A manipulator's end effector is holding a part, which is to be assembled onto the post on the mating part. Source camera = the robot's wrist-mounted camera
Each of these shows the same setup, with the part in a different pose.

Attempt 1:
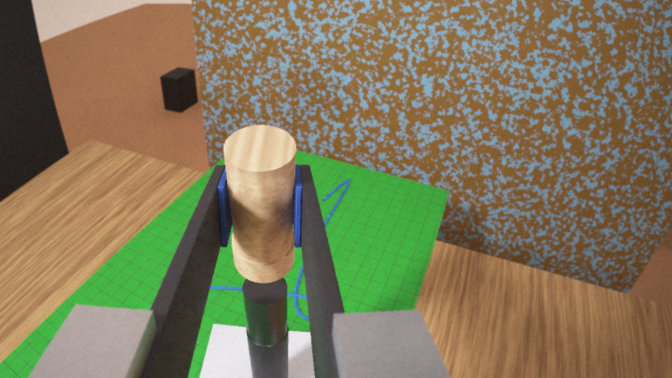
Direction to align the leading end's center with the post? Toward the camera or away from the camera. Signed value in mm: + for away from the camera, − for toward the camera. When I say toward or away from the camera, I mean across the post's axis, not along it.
+0.3
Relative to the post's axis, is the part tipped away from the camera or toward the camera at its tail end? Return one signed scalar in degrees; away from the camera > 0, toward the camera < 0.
-10
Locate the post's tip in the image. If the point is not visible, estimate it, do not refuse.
(264, 287)
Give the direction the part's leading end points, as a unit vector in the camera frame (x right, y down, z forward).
[0.00, 0.70, 0.71]

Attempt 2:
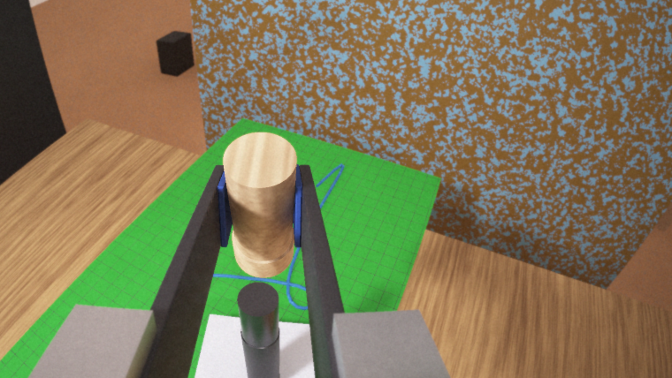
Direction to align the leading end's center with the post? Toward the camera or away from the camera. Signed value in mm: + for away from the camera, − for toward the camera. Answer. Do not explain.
-1.7
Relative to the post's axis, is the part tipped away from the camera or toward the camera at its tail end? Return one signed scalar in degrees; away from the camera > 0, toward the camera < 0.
-11
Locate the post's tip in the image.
(257, 298)
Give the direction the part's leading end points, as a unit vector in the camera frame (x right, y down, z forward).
[-0.01, 0.60, 0.80]

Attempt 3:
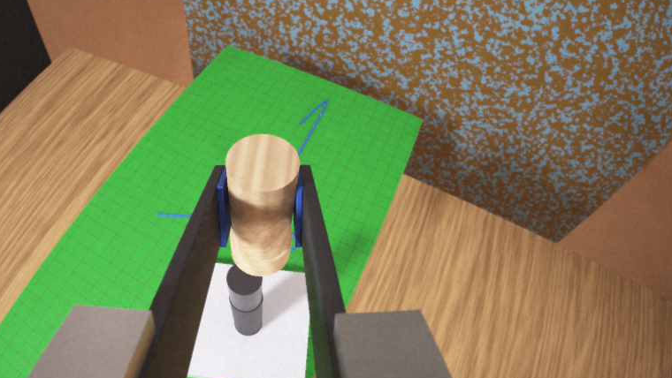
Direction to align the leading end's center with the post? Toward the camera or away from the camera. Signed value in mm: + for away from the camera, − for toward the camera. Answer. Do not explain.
+8.0
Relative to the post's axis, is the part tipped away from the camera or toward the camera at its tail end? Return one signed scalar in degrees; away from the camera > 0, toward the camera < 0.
+3
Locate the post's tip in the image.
(244, 278)
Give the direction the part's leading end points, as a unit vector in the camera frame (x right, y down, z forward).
[-0.04, 0.58, 0.81]

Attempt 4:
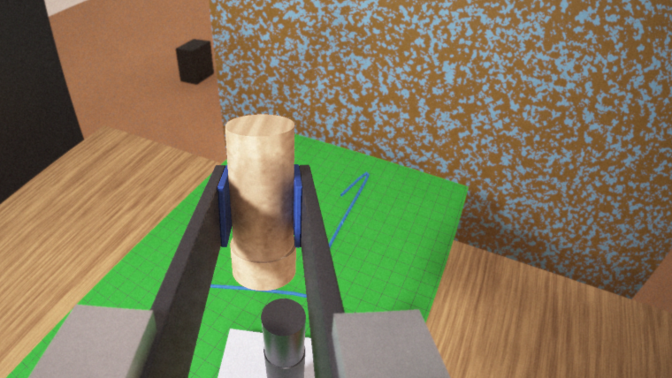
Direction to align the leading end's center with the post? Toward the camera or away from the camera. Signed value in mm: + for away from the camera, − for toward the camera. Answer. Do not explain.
-2.7
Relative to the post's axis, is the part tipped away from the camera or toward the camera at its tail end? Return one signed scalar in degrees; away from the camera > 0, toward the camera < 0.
+13
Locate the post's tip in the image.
(283, 316)
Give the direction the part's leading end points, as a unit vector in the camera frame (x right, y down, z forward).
[0.01, 0.89, 0.45]

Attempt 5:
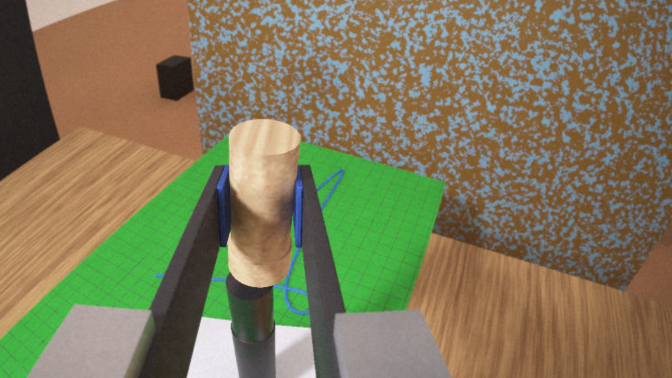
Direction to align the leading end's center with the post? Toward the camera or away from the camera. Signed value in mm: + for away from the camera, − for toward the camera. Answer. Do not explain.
-0.7
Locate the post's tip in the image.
(249, 281)
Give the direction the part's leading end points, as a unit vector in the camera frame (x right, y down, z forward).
[-0.06, 0.80, 0.60]

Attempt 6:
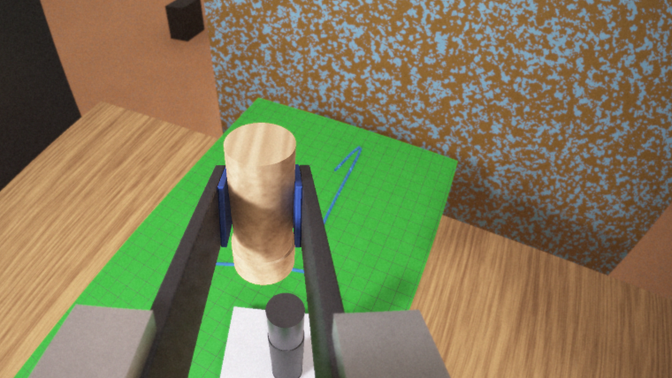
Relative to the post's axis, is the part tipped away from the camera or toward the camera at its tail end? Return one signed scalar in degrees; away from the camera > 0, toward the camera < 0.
+5
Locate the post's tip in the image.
(285, 309)
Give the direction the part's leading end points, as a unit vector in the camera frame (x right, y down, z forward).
[0.00, 0.74, 0.68]

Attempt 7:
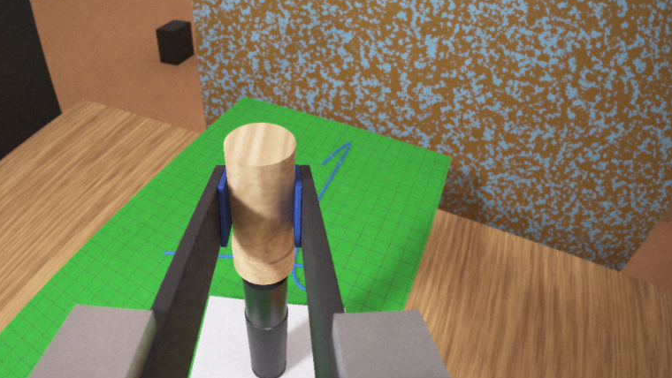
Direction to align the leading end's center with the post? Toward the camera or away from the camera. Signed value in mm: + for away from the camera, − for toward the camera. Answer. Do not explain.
0.0
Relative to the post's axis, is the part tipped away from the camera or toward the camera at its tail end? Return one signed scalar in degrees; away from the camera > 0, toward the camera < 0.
0
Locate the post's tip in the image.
(264, 271)
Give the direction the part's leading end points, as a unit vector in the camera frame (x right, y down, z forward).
[0.00, 0.74, 0.68]

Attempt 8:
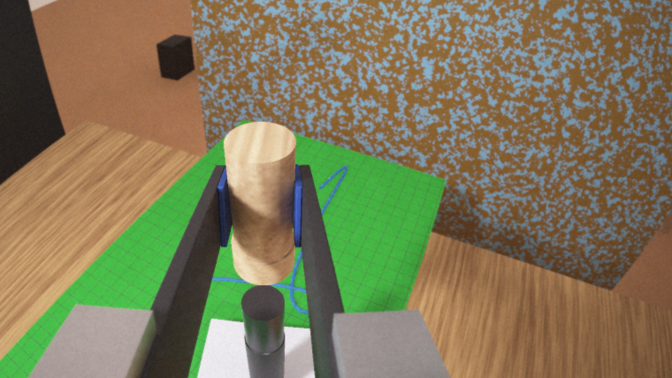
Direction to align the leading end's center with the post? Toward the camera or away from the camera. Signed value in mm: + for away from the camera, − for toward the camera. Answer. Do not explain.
-1.7
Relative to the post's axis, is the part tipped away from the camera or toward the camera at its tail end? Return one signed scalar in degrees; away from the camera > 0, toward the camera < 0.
0
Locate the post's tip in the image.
(262, 302)
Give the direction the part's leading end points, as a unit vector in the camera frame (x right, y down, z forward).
[0.00, 0.75, 0.66]
